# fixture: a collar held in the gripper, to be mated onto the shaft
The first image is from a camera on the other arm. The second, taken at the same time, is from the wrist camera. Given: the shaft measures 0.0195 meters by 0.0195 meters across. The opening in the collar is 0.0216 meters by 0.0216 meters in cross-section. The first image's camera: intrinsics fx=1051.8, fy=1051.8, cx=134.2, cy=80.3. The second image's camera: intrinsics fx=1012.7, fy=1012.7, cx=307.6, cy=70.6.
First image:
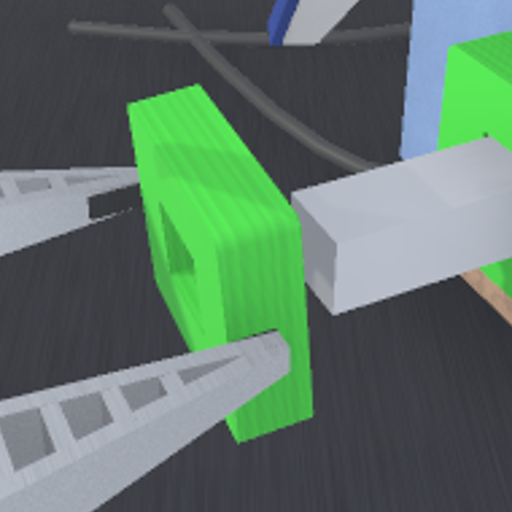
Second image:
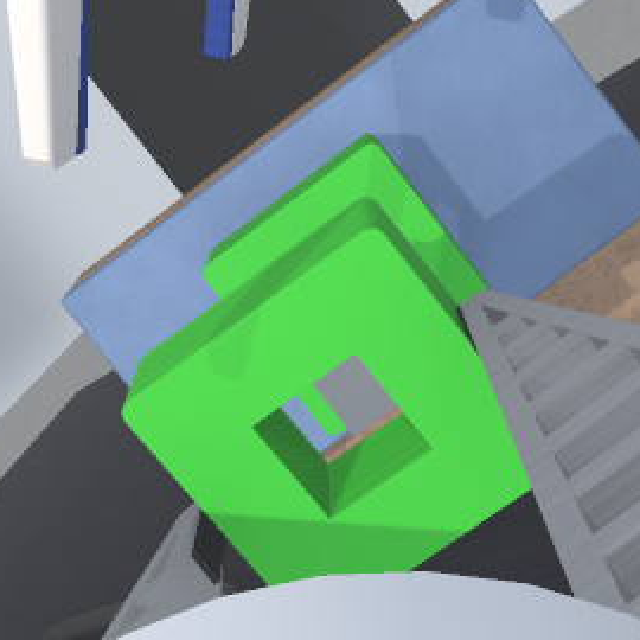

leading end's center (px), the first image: (253, 244)
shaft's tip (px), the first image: (311, 253)
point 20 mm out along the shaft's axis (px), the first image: (228, 278)
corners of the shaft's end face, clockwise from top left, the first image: (291, 192), (336, 243), (332, 315), (289, 261)
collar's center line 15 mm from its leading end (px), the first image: (187, 265)
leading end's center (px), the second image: (339, 388)
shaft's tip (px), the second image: (364, 370)
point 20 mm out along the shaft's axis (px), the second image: (370, 412)
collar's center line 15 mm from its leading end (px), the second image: (342, 432)
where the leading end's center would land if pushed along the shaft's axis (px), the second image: (337, 363)
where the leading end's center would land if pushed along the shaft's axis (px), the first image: (304, 229)
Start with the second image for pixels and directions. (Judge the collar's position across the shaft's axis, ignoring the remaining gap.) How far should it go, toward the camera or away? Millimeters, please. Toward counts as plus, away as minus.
-2 mm
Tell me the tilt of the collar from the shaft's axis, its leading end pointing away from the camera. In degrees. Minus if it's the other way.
-6
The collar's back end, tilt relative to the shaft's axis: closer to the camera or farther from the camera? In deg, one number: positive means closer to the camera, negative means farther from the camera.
-6
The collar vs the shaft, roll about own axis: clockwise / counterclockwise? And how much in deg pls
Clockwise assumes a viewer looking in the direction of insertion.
0 deg
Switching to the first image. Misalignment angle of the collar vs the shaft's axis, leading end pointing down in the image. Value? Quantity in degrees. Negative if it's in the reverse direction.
-1
